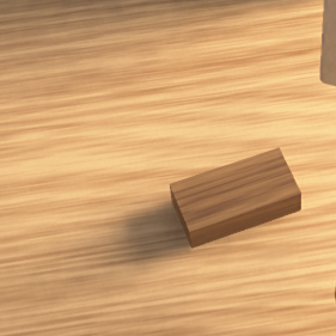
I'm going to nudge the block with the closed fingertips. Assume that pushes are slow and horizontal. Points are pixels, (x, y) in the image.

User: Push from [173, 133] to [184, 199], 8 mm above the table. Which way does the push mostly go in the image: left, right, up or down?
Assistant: down

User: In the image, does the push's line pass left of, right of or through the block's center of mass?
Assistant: Left of it

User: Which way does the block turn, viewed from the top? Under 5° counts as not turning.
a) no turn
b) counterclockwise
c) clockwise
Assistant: b
